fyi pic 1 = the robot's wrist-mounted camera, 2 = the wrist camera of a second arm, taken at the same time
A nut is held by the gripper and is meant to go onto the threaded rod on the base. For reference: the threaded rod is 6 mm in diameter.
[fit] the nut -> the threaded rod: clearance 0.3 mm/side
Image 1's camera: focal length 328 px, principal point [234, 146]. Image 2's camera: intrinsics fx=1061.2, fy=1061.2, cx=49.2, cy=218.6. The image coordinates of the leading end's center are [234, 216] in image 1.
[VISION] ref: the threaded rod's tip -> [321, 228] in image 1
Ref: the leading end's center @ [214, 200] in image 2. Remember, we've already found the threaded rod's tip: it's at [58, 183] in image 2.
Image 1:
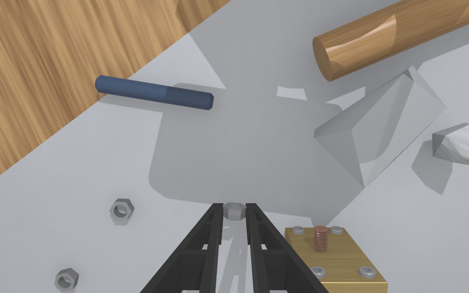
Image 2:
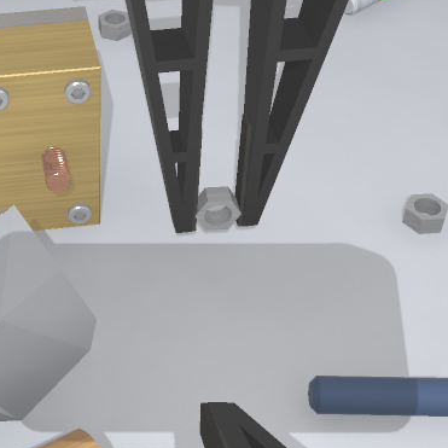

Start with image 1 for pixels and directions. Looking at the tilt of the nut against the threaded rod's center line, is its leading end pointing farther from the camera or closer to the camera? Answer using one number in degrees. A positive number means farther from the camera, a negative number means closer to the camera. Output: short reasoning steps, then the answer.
Leading end at [234, 216]
10 mm back along its center line: [235, 195]
If it were straight, that would be at [234, 195]
The difference has a component of 0.2 px farther from the camera
At about 0.75 px/mm, that's 0.2 / 0.75 = 0.3 mm
Its rear end leans asin(0.3 / 10) = 2° that way, so its leading end points closer to the camera
Answer: -2
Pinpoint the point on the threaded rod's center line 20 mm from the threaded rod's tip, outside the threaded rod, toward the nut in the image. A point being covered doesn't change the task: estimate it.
[323, 183]
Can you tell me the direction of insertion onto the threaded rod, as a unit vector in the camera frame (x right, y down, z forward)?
[0.00, 0.99, 0.17]
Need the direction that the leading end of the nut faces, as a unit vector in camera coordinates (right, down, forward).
[-0.07, 0.99, 0.15]
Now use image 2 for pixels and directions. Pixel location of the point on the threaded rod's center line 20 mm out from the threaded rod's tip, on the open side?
[69, 241]
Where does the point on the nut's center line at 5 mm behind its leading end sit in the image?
[218, 215]
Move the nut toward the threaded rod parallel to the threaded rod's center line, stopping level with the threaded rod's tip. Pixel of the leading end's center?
[213, 196]
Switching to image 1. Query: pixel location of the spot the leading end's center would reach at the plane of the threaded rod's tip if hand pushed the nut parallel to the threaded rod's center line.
[234, 219]
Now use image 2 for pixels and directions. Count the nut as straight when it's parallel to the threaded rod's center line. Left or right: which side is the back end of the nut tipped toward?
Left
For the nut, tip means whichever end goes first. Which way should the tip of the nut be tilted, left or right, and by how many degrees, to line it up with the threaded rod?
Left, 4 degrees
